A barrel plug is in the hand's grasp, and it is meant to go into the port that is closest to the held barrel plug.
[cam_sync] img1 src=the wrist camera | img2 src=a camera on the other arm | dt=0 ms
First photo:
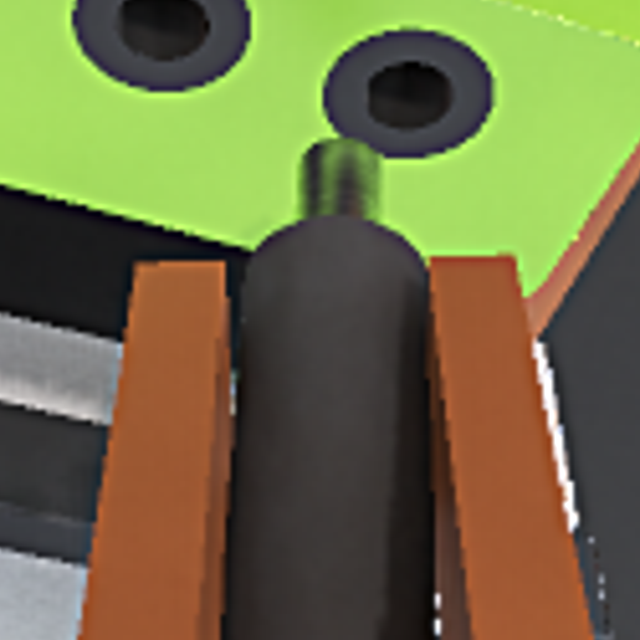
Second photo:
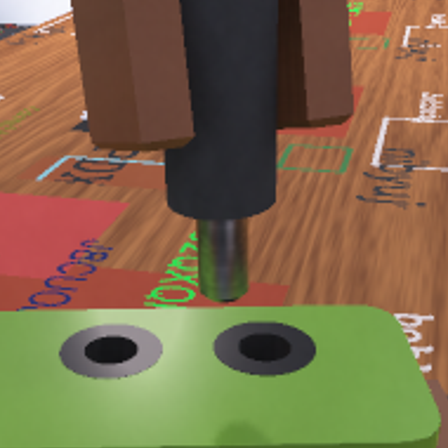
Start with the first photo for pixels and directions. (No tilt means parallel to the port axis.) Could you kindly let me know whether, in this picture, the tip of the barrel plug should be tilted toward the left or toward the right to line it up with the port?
The tip should be tilted toward the left.
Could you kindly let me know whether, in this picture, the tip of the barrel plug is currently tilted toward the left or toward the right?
The tip is tilted toward the right.
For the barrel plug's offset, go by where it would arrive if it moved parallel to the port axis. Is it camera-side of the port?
Yes.
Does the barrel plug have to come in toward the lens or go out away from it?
out
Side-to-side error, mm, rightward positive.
-4.7 mm
